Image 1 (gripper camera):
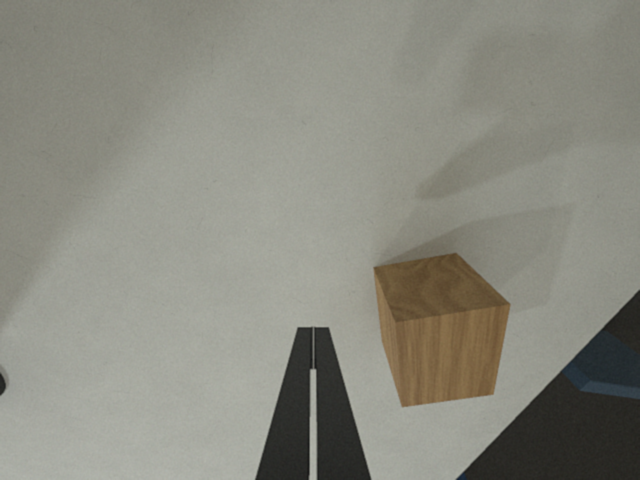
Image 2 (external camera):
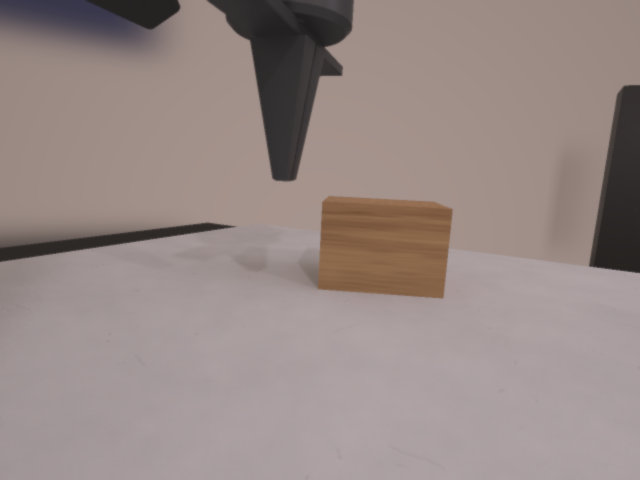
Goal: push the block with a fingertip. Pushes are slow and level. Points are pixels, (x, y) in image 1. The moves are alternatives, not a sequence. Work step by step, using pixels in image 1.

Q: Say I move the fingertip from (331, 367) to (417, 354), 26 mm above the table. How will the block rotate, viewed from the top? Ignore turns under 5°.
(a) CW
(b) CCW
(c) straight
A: Center of mass: (430, 327)
Looking along the push, its line passes 29 mm right of the center of mass.
Pushing on the right turns it counterclockwise.
Answer: b

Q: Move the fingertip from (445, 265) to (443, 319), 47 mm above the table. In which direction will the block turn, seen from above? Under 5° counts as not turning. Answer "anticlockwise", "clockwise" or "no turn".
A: Center of mass: (430, 327)
The line of the push goes through the center of mass.
That leaves almost no lever to turn it.
Answer: no turn
